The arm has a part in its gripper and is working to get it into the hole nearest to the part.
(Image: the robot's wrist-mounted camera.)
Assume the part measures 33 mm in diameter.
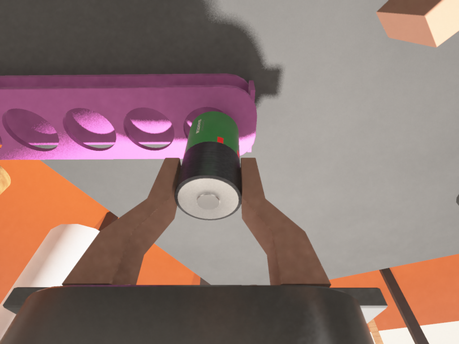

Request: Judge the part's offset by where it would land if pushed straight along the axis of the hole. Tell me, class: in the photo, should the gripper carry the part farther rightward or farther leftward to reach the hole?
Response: It should carry it farther leftward.
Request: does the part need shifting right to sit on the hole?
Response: no
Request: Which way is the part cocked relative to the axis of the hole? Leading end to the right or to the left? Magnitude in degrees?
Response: 0.0°
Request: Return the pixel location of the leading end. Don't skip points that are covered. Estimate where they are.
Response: (214, 133)
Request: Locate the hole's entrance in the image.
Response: (208, 130)
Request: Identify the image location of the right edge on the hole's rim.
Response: (233, 133)
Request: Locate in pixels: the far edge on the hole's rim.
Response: (206, 150)
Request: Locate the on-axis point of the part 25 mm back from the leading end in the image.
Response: (212, 155)
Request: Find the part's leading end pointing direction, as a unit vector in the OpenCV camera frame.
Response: [0.00, -0.67, 0.75]
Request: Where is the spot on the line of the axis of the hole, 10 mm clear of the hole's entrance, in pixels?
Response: (207, 138)
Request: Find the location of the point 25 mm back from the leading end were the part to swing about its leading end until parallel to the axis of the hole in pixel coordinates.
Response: (212, 155)
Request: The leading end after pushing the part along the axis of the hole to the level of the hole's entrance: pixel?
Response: (214, 130)
